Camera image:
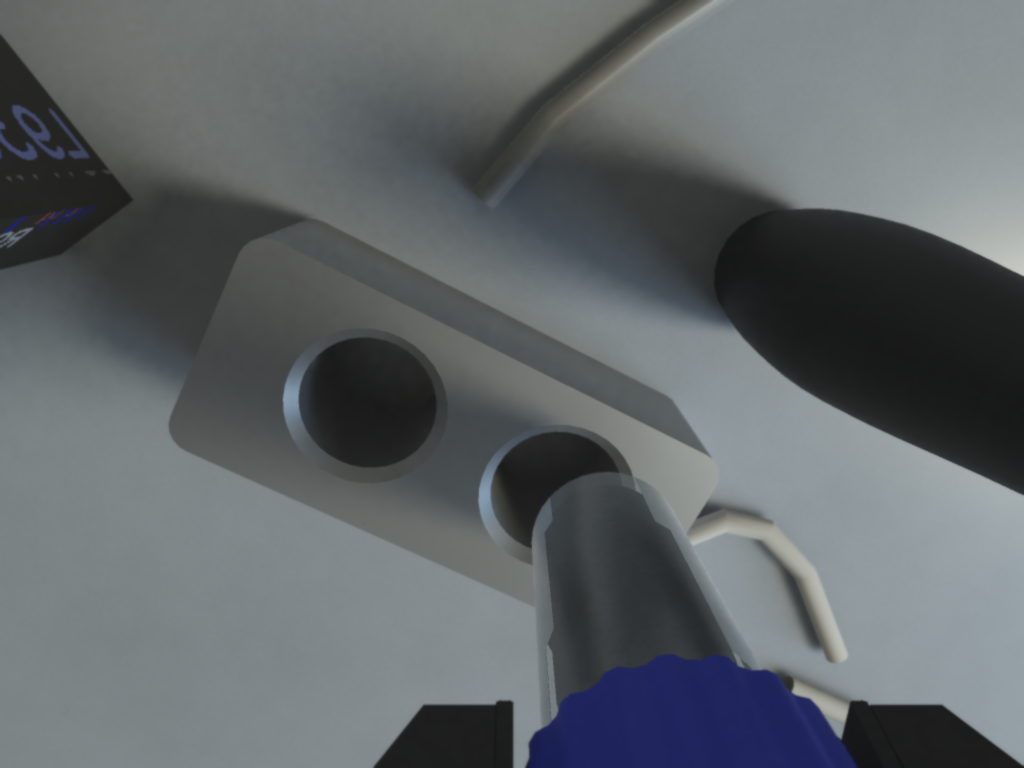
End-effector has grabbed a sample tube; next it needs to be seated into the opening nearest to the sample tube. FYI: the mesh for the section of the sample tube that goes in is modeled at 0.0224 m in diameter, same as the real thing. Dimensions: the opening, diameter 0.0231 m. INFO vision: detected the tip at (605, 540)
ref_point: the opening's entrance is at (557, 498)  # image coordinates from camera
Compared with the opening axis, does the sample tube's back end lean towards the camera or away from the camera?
Towards
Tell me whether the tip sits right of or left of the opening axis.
Right
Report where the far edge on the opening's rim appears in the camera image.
(570, 556)
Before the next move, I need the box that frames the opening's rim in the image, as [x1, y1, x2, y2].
[490, 436, 623, 558]
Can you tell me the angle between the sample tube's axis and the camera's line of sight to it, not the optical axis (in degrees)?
24°
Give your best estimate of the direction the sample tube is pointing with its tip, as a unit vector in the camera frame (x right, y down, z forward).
[0.00, -0.19, 0.98]
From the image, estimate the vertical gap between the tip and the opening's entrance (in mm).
16.5 mm
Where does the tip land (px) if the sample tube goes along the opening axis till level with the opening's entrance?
(592, 493)
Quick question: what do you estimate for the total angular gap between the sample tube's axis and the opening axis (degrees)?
6°
